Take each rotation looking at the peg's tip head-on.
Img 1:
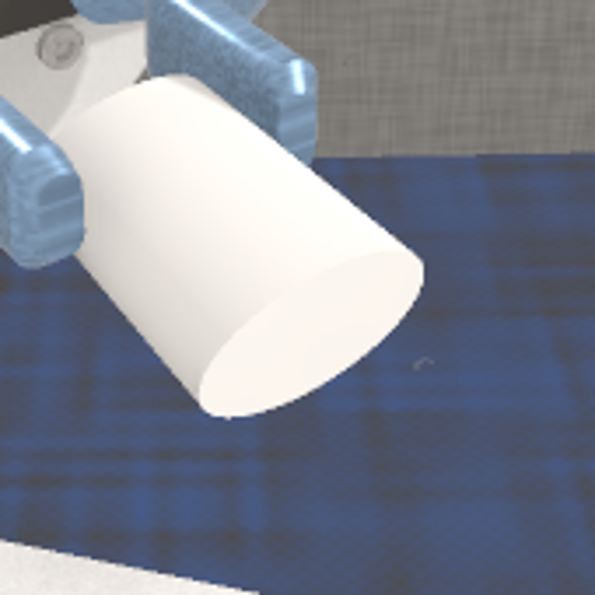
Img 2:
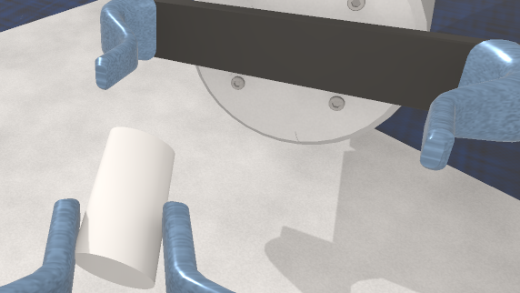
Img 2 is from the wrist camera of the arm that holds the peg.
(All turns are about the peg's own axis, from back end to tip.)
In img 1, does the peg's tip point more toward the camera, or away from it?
Toward
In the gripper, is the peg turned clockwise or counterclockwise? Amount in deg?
Counterclockwise, 19 deg
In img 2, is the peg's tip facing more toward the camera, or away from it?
Away
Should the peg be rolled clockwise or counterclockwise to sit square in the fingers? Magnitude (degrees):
Clockwise, 19 deg
